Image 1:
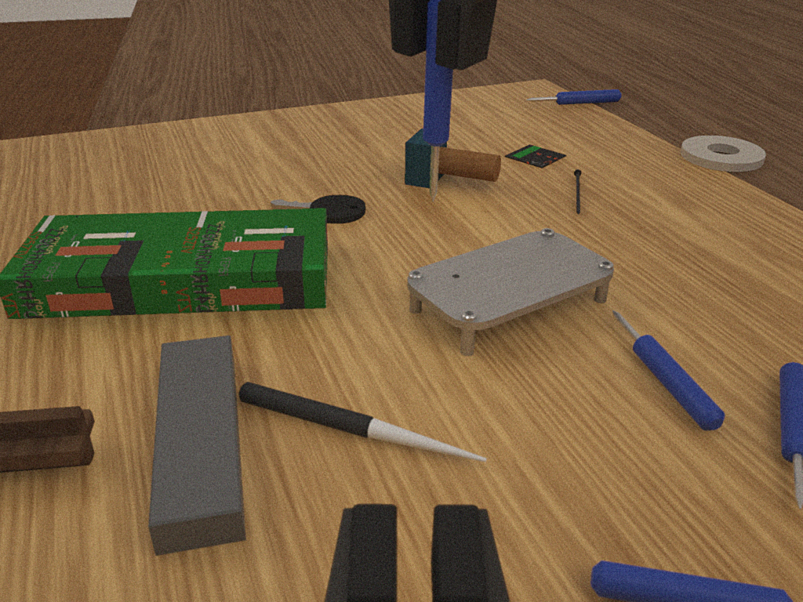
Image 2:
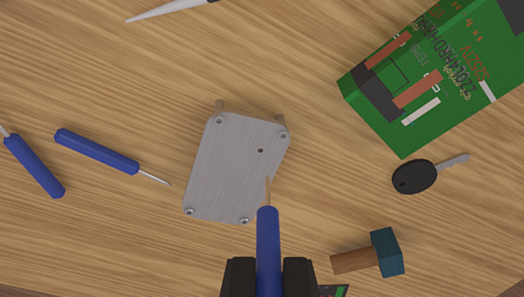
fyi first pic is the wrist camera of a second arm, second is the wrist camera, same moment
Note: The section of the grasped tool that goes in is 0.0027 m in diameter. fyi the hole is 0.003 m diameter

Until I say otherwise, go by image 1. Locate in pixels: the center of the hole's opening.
(455, 276)

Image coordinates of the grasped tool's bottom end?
(432, 201)

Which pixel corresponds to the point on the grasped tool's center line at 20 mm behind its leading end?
(435, 149)

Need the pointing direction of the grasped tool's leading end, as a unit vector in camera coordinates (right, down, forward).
[-0.02, 0.80, 0.61]

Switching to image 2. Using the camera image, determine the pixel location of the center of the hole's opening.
(260, 150)

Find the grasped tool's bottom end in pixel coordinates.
(266, 174)

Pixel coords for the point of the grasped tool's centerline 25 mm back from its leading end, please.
(267, 215)

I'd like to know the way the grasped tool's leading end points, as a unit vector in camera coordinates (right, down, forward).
[0.00, -0.57, 0.82]

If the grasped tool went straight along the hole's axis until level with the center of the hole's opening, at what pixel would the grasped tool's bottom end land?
(260, 125)

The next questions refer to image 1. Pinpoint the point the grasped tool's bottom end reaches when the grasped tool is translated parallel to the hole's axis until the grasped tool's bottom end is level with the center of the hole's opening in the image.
(430, 293)

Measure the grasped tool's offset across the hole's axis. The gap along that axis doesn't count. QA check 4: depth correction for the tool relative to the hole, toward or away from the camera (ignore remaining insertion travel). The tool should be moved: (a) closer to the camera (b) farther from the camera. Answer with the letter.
b

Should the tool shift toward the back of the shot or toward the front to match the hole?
Toward the back

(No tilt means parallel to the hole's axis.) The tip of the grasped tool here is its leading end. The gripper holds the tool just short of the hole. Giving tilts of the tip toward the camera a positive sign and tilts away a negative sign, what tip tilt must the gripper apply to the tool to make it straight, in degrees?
+5.3°

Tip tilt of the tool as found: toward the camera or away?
As found, the tip is tilted 5.3° away from the camera.

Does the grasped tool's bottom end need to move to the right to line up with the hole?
yes
